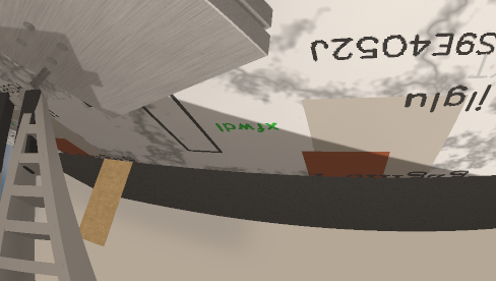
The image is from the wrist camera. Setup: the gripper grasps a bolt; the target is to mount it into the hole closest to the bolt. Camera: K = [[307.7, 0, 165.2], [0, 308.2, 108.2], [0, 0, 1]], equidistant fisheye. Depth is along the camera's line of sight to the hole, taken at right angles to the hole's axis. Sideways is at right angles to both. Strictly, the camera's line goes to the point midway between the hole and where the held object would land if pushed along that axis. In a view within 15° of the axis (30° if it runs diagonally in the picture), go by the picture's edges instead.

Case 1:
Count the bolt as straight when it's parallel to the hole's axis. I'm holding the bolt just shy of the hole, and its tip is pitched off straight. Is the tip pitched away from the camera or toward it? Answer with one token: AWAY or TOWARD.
TOWARD
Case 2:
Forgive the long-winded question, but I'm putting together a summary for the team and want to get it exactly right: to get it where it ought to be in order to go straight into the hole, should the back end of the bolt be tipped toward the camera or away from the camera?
Toward
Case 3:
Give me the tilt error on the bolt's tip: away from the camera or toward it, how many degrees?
Toward the camera, 13.6°
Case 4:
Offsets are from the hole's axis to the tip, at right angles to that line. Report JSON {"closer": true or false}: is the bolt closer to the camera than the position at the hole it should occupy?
{"closer": true}
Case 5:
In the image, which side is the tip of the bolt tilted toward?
Right
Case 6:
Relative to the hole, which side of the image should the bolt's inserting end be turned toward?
Left
